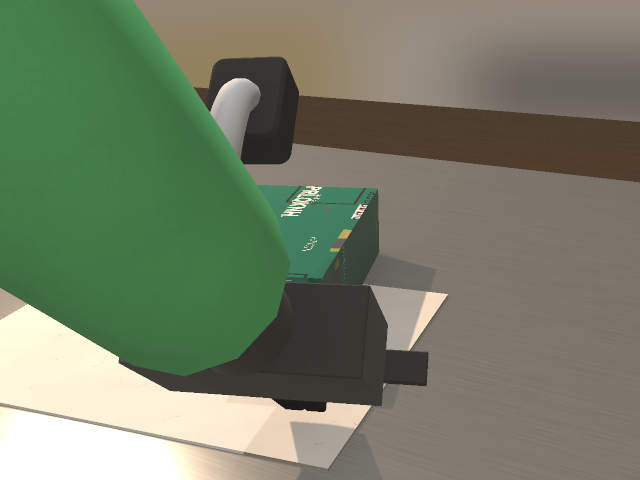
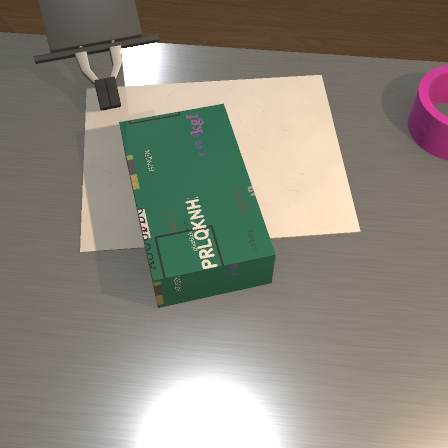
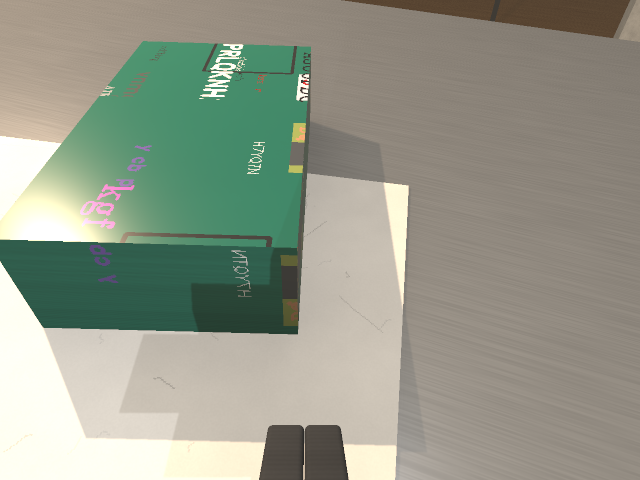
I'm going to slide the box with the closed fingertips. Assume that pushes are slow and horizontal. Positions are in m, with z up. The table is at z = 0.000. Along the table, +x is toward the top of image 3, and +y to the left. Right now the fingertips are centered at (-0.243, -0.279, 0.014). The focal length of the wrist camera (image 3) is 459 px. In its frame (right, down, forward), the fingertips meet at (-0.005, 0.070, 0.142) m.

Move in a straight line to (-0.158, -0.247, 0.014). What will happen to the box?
It slides along with almost no turn.

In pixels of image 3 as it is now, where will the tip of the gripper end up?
(238, 265)

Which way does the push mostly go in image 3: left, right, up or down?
up

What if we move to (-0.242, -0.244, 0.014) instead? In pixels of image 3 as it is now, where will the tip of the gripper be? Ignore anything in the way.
(192, 461)

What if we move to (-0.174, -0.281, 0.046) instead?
(316, 238)

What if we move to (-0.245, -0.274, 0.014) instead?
(288, 472)

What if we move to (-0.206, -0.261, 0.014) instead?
(258, 361)

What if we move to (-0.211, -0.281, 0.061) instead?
(315, 287)

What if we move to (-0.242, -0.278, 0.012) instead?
(302, 465)
